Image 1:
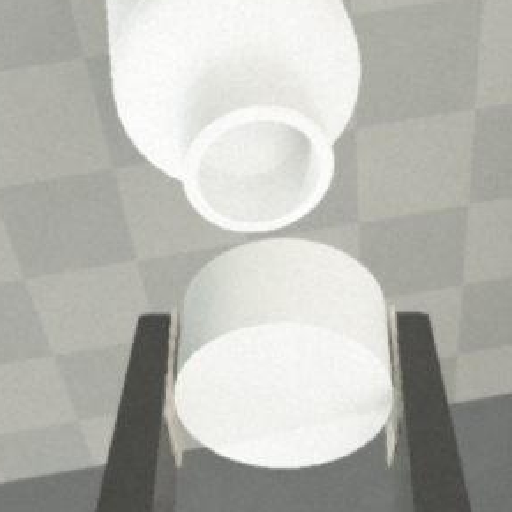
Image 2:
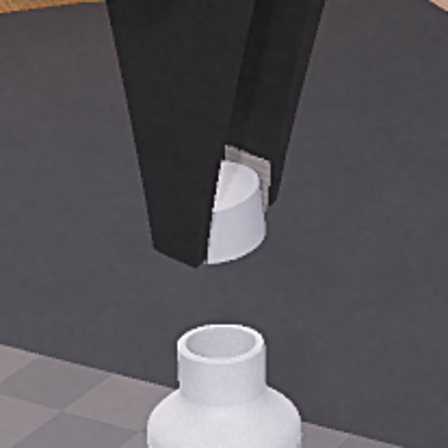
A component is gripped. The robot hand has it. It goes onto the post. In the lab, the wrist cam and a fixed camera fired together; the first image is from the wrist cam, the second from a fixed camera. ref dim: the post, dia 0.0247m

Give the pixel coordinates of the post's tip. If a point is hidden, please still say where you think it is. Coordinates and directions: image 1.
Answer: (259, 173)
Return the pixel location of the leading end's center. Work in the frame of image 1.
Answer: (283, 315)
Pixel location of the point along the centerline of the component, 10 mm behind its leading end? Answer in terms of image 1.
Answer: (283, 367)
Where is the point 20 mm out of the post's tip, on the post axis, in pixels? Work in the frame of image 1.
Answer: (278, 254)
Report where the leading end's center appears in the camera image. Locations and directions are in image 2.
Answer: (214, 237)
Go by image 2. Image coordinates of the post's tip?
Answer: (220, 342)
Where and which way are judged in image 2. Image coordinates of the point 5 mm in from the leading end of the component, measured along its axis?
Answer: (212, 221)
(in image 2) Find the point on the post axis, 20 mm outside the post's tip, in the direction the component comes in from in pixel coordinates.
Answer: (218, 277)
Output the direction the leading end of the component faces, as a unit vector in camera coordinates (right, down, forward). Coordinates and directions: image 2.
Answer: [0.12, 0.80, 0.58]
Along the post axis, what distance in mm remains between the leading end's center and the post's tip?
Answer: 32.6 mm
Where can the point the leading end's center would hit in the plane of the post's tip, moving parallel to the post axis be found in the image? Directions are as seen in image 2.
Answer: (219, 344)
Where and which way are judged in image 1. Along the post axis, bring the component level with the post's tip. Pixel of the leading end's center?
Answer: (252, 175)
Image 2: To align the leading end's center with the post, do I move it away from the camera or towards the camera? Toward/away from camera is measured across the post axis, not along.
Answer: away
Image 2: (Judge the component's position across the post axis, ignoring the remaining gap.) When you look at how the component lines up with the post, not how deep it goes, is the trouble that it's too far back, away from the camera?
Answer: No
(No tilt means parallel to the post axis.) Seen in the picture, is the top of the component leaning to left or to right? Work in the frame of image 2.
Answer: left
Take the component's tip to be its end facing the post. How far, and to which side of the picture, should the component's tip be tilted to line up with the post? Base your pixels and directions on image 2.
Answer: 5.7° to the left
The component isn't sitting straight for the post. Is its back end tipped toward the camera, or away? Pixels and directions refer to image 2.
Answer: Toward
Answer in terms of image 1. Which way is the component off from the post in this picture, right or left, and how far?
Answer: Left, 1.2 mm
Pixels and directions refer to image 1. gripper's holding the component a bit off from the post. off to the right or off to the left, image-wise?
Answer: to the left
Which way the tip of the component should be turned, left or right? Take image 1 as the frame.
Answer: It should be turned to the left.
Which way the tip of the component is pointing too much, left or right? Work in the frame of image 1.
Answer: It points too much to the right.
